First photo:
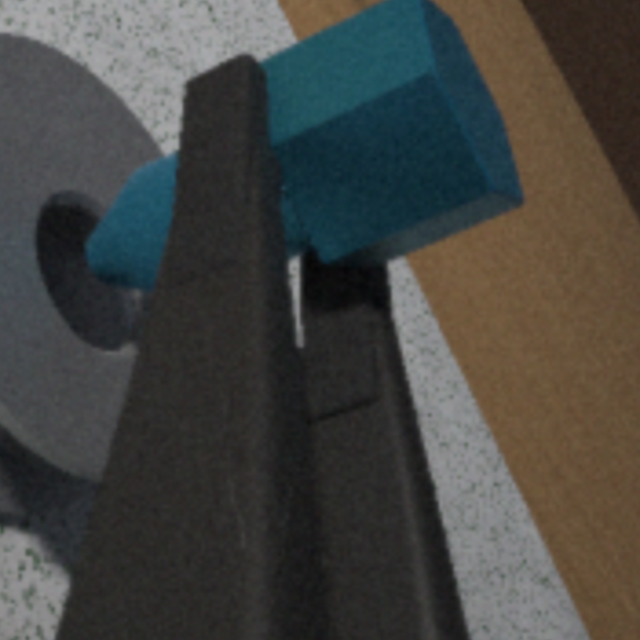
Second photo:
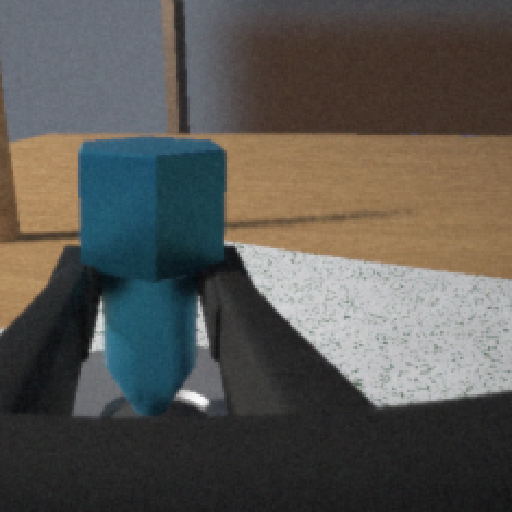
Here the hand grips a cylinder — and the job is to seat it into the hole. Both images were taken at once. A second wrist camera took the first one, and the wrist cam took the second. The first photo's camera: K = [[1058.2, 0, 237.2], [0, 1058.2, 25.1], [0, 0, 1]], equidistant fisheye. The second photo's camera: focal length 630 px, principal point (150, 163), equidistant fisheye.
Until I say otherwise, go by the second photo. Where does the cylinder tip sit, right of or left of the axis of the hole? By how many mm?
Left, 1.7 mm
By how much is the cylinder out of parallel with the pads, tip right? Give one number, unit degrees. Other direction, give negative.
0
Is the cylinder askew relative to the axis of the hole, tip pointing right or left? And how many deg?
Left, 2°
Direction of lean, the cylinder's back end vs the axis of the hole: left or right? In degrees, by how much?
Right, 2°
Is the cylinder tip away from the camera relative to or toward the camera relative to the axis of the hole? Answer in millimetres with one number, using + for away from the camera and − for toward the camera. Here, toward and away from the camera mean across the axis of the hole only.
0.0
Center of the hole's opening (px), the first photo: (96, 272)
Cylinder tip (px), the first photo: (101, 261)
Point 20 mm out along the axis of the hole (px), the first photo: (198, 225)
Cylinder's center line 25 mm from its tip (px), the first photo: (237, 203)
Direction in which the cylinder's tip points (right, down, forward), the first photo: [-0.84, 0.43, 0.34]
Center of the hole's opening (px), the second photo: (157, 415)
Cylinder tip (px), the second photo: (150, 407)
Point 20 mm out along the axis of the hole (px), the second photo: (154, 342)
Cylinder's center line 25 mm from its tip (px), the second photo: (150, 312)
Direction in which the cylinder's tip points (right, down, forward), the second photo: [0.00, 0.99, 0.15]
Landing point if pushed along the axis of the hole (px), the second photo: (150, 416)
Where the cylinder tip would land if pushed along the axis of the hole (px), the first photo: (89, 266)
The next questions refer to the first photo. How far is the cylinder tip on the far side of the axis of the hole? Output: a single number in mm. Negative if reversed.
-1.1
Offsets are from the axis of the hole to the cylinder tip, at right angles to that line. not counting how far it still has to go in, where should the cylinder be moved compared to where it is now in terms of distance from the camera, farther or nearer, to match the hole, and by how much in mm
farther, 1.1 mm
